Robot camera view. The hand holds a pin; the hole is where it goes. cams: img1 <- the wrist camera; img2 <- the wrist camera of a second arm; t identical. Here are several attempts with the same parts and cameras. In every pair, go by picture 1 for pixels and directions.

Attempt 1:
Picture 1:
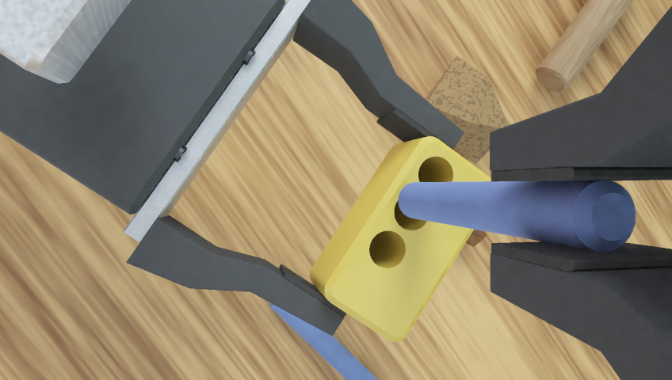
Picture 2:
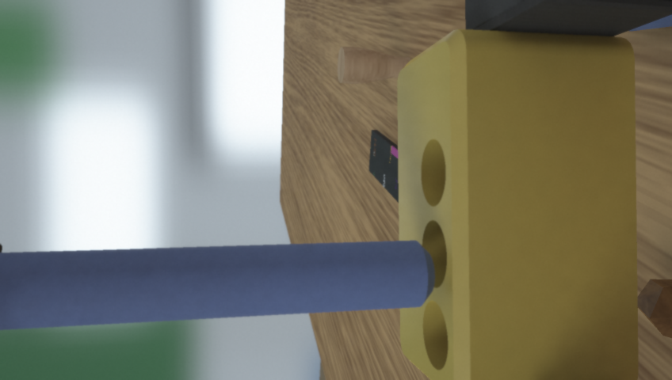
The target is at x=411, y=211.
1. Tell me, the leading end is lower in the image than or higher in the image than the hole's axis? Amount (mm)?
higher, 3.4 mm
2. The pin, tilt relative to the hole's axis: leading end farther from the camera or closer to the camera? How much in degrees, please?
0°
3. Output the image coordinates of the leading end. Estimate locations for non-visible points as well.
x=413, y=200
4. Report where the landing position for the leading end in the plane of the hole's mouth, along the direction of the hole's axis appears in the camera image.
x=411, y=200
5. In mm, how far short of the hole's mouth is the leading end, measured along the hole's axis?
2.0 mm

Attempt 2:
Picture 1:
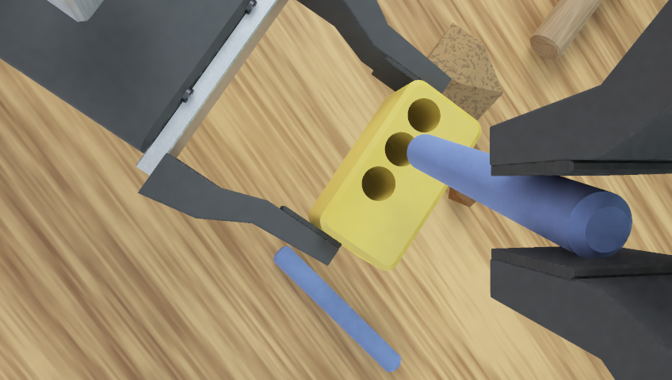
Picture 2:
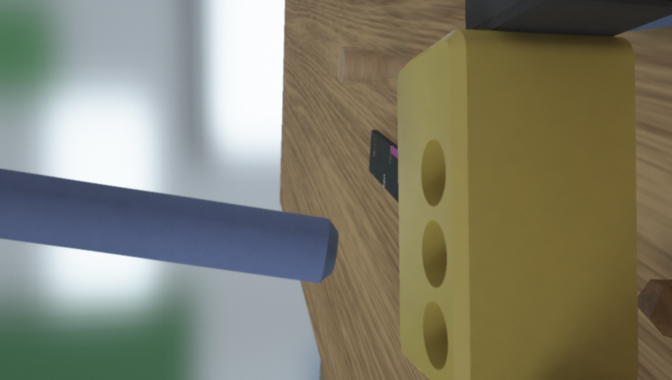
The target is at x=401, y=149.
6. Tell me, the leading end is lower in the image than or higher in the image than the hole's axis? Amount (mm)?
lower, 1.9 mm
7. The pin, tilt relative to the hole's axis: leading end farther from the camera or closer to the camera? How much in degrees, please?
farther, 3°
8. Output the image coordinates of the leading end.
x=422, y=151
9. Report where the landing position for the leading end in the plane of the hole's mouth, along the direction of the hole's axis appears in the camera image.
x=405, y=154
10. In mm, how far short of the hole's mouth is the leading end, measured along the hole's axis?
15.7 mm

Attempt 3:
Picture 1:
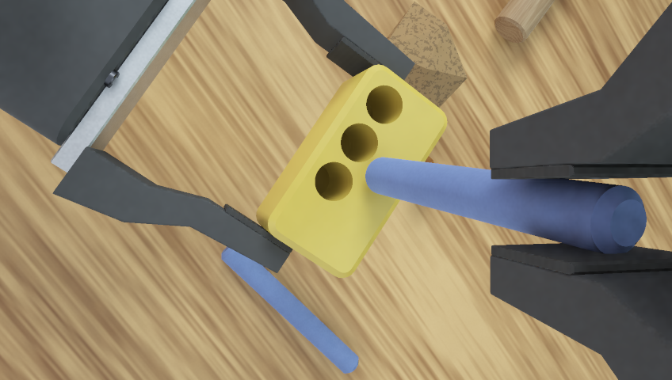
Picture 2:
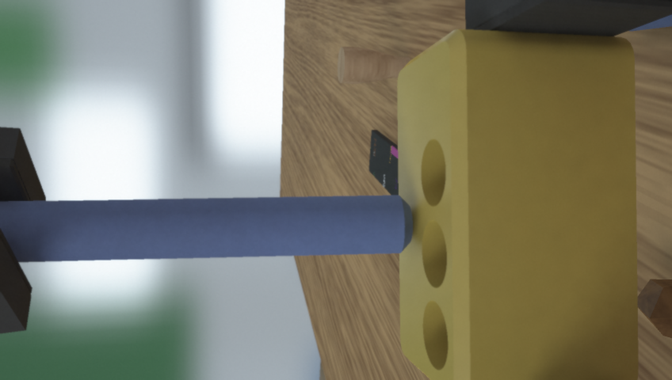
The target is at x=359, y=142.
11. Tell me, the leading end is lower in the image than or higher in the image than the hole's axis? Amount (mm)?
lower, 9.2 mm
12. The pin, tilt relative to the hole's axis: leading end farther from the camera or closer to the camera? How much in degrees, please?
closer, 6°
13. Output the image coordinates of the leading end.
x=379, y=175
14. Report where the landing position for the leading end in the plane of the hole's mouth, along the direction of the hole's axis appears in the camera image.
x=378, y=175
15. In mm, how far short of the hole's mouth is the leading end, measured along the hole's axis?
0.8 mm

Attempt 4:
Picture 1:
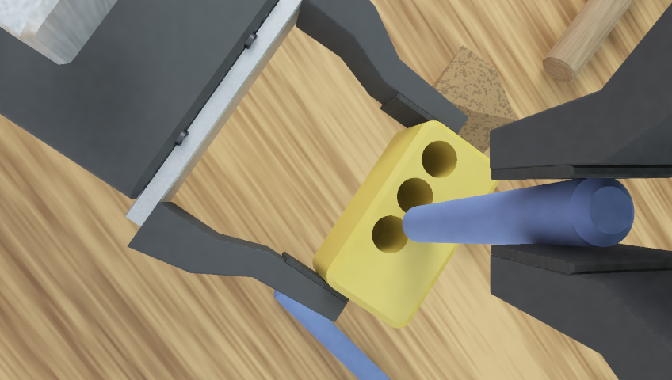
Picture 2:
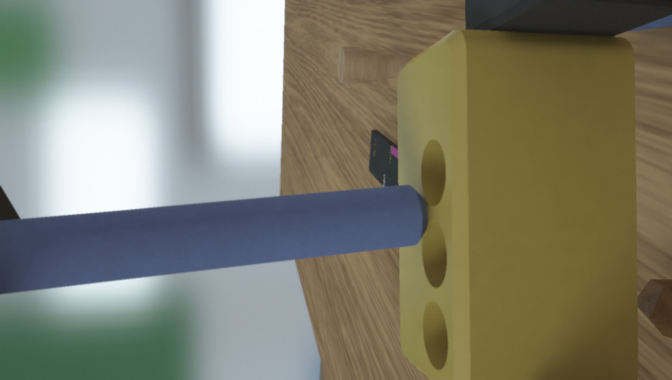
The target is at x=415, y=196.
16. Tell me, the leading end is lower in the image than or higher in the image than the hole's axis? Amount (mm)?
lower, 7.7 mm
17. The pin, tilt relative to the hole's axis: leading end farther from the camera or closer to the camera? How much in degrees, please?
farther, 1°
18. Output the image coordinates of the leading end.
x=417, y=224
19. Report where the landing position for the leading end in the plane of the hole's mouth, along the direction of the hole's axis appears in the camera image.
x=417, y=224
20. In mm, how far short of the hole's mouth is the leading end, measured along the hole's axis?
0.5 mm

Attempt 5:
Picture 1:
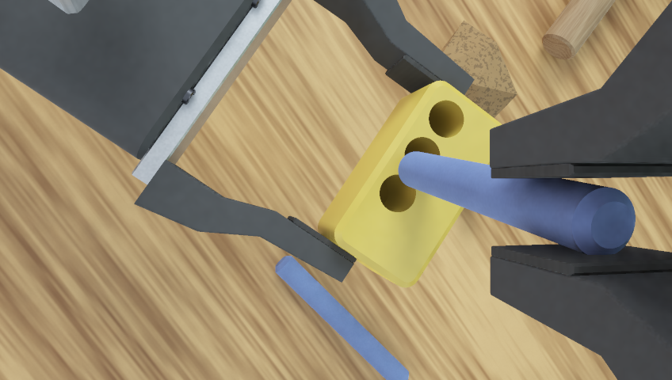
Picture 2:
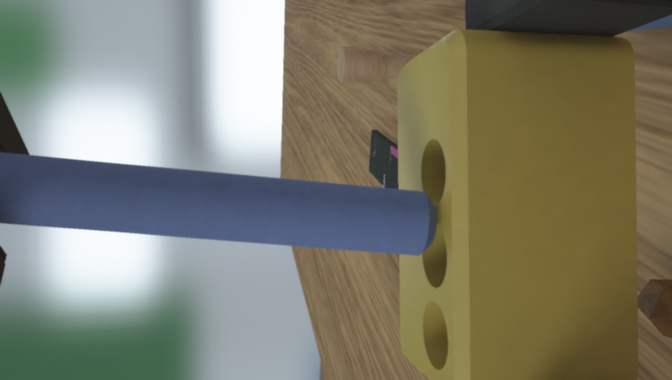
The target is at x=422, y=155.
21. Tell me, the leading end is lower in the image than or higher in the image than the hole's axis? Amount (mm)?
lower, 3.4 mm
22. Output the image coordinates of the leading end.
x=413, y=169
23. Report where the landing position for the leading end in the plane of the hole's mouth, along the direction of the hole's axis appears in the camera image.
x=412, y=169
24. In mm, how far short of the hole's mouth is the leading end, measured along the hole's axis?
0.6 mm

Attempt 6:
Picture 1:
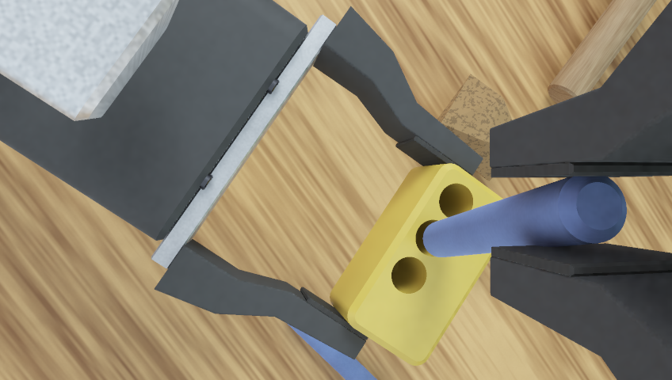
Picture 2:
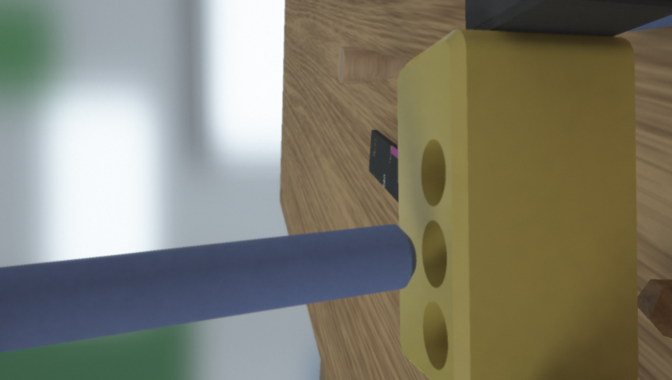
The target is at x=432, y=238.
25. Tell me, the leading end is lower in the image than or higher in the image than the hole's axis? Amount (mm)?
0.0 mm
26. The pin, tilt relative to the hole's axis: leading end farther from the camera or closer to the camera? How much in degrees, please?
farther, 8°
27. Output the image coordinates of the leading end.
x=439, y=239
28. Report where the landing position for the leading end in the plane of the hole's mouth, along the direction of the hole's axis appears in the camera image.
x=433, y=238
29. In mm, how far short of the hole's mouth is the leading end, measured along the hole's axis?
4.6 mm
